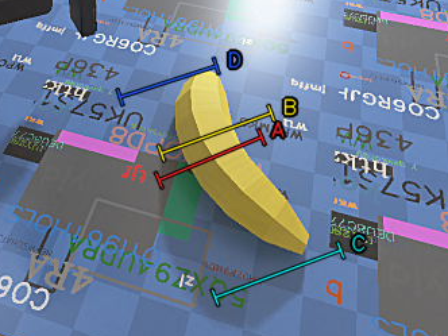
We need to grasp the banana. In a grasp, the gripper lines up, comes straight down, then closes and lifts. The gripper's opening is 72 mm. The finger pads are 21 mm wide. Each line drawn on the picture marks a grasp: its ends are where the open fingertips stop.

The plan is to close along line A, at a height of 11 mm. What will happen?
It's held firmly, and lifts cleanly.
